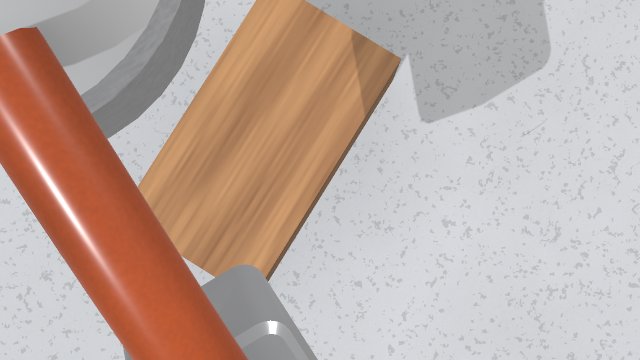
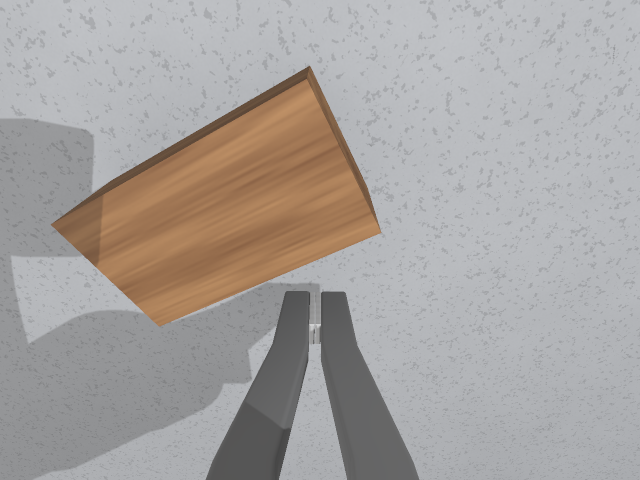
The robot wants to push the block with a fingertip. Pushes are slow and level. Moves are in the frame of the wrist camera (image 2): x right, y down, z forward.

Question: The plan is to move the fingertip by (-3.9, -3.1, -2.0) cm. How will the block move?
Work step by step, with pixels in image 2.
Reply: The push goes from (315, 301) to (195, 216).
In image 2, it goes mostly left.
The center of mass is at (230, 203). Projected to the push's height, it's at (232, 199).
The push's line passes below the center of mass.
Pushing left, below the center of mass, turns it clockwise.
Answer: It slides, and turns clockwise by about 30° (seen from above).

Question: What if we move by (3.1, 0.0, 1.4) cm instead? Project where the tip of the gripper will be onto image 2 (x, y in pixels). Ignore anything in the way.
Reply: (388, 295)

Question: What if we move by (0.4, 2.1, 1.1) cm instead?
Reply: (326, 345)
